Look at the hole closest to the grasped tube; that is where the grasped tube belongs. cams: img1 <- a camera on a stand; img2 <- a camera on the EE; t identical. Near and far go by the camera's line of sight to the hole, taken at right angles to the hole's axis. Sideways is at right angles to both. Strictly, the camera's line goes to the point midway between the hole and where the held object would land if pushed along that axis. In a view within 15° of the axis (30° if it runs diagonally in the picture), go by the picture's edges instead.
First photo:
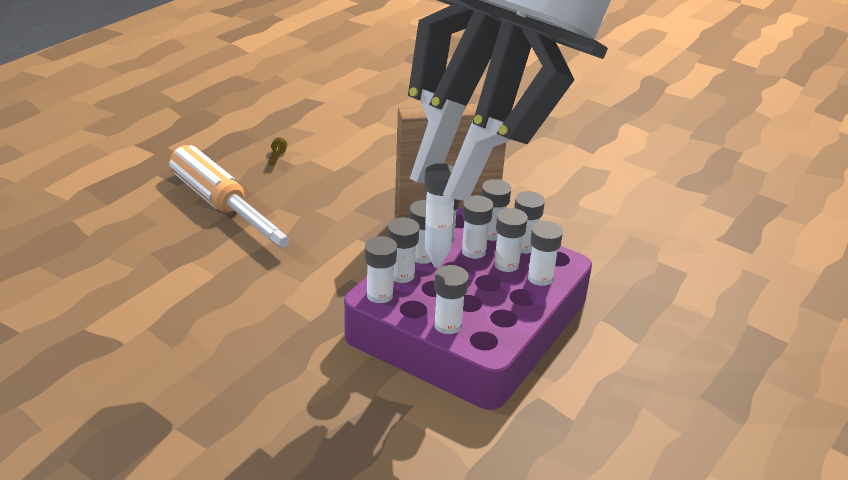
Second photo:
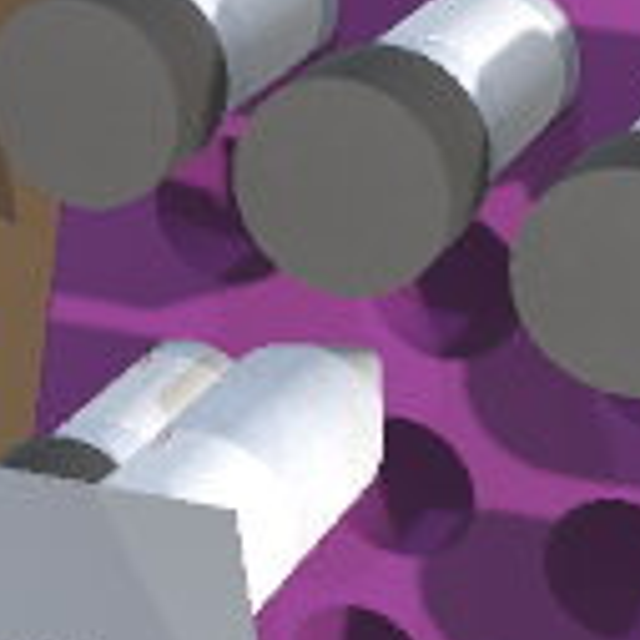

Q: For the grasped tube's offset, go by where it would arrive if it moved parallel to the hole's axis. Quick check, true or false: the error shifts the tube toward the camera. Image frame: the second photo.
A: False

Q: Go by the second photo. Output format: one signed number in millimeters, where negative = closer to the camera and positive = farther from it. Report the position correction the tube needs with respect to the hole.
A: -1

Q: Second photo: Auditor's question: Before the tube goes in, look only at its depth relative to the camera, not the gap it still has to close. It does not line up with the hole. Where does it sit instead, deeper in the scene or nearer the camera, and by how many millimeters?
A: Deeper in the scene, 1 mm
